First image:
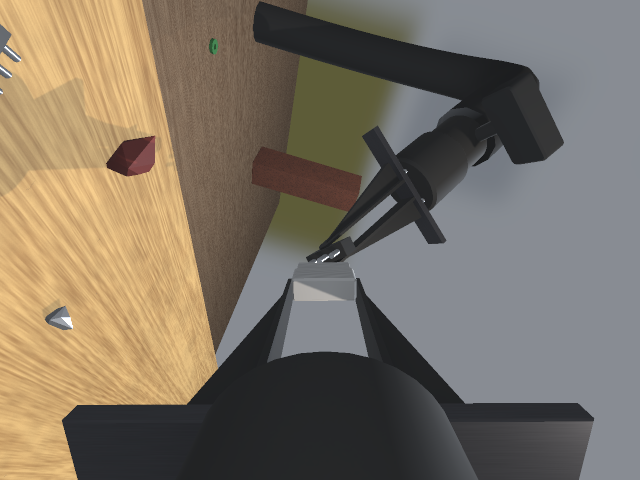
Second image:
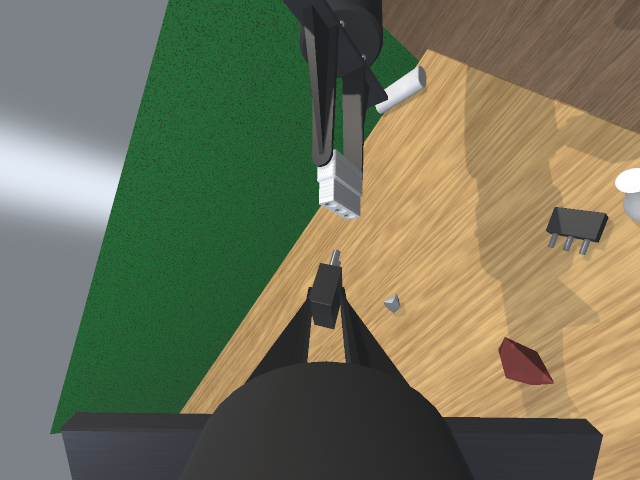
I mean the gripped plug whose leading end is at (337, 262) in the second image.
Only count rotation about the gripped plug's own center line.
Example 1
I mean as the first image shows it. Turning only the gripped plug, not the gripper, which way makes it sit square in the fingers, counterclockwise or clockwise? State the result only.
Counterclockwise

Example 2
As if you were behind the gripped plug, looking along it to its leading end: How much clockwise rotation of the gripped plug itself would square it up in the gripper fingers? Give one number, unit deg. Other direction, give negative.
+4

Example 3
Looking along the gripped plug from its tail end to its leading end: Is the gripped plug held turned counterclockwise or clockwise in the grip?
Counterclockwise
